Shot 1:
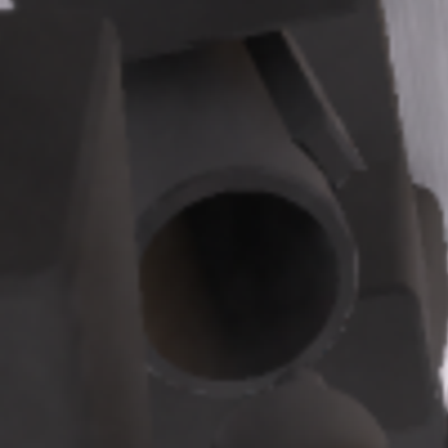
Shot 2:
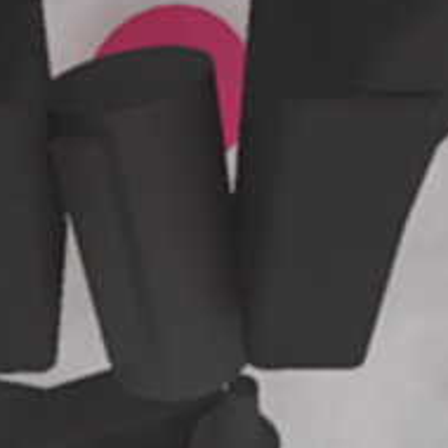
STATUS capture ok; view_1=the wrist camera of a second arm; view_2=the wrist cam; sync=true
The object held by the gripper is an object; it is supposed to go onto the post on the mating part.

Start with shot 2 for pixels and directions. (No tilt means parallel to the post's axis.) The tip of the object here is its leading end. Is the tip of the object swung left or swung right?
It's swung right.

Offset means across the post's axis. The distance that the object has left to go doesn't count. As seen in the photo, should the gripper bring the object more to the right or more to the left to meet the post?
It should bring it more to the right.

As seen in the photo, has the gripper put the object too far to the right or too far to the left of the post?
It has put it too far to the left.

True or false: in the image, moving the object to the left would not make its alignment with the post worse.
False

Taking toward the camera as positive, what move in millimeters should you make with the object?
2 mm

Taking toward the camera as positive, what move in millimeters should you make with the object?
2 mm

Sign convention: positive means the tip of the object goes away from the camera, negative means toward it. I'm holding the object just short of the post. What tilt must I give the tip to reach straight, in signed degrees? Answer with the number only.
10

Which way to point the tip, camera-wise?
Away from the camera.

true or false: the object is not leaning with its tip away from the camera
true
